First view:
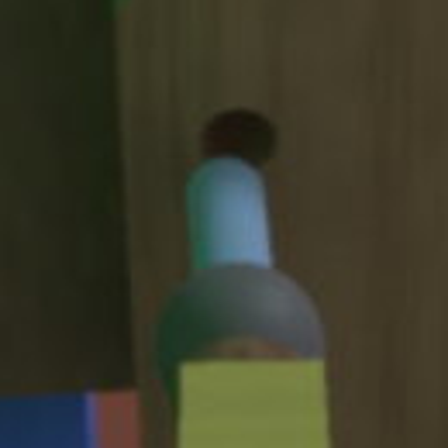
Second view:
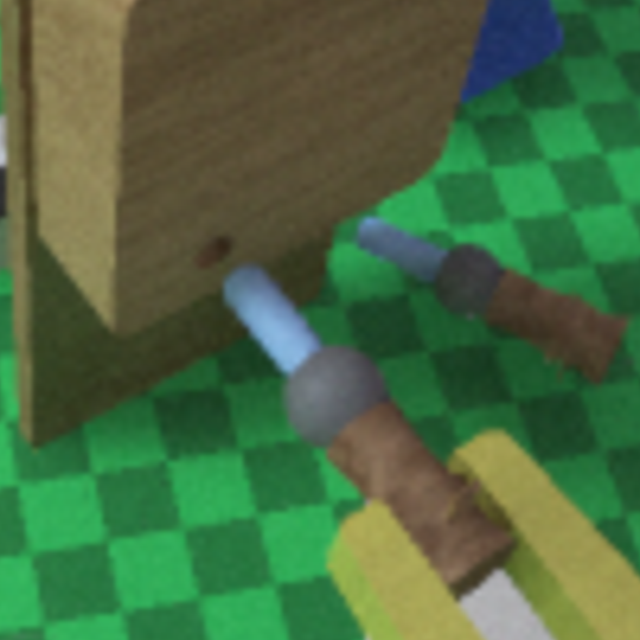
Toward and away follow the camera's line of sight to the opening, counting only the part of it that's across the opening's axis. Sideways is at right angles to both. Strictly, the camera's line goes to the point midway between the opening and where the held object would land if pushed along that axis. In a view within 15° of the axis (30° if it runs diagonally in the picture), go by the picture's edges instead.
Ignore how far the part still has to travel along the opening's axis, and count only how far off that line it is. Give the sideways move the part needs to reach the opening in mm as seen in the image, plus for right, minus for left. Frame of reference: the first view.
+1 mm

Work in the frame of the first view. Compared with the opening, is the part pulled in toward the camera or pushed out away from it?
Pushed out

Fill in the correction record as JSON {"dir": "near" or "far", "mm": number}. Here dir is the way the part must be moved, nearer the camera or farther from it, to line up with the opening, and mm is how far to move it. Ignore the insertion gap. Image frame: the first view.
{"dir": "near", "mm": 1}
